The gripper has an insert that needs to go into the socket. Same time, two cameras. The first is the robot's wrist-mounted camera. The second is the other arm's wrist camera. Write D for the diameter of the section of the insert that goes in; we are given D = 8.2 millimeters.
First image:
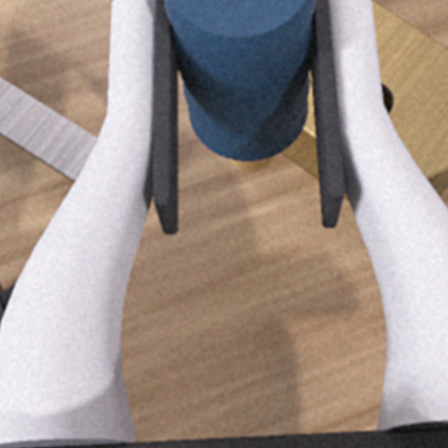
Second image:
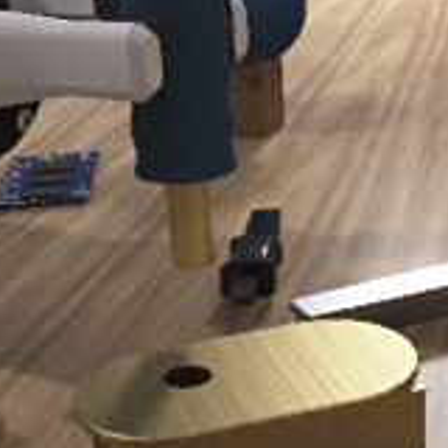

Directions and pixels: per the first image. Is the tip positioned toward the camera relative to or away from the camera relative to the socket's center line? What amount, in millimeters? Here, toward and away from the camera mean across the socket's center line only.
18 mm toward
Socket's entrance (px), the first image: [371, 99]
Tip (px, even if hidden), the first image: [251, 150]
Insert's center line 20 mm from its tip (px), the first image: [248, 100]
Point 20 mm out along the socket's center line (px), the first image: [384, 48]
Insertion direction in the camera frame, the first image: [-0.01, 0.44, 0.90]
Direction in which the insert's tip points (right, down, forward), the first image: [0.00, 0.44, 0.90]
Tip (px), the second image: [194, 262]
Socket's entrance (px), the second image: [187, 376]
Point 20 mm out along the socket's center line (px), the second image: [176, 267]
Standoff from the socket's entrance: 10 mm
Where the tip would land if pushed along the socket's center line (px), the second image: [198, 310]
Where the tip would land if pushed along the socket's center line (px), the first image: [252, 171]
